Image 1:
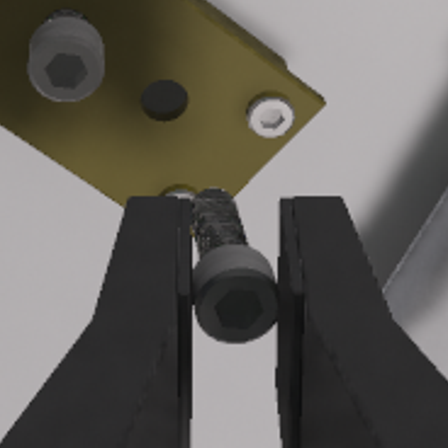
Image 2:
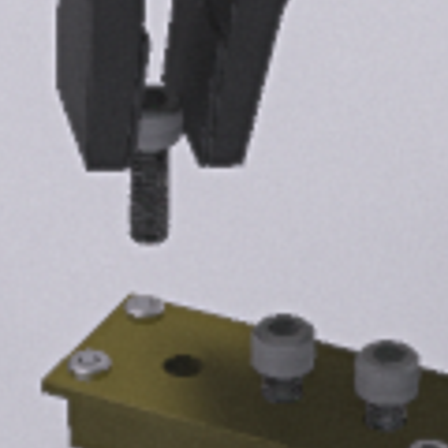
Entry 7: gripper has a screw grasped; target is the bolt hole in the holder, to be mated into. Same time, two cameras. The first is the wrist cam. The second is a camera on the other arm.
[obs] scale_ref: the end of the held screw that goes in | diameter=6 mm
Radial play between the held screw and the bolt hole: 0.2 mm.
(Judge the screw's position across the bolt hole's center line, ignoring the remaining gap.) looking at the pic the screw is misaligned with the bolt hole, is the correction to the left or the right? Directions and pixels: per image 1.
to the left
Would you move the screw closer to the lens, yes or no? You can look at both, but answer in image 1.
Yes
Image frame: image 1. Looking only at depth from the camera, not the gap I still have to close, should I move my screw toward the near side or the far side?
Toward the near side.
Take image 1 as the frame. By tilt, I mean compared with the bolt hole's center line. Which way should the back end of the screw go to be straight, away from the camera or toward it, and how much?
Away from the camera, 6 degrees.
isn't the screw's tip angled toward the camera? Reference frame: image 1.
no
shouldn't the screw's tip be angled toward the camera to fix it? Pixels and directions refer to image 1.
yes
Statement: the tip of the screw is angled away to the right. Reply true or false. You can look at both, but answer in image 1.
false
